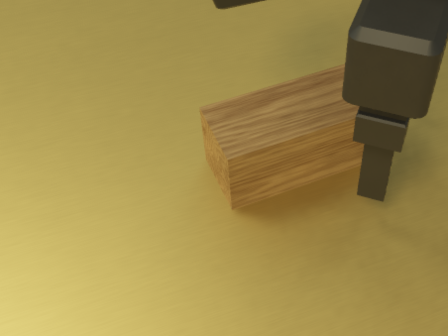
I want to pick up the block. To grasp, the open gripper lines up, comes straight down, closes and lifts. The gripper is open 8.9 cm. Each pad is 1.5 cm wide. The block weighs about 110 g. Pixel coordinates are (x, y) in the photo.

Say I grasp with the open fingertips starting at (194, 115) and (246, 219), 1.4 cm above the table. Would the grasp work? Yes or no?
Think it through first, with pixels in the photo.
Way in: clear.
The fingers overlap it by 3.1 cm from their tips.
Width at the pads: 4.3 cm
Once gripped, the pads press on it head-on.
Weight: about 110 g
Center of mass: (291, 134), 4.6 cm horizontally from the middle of where it's gripped
The pads can hold that.
Answer: Yes
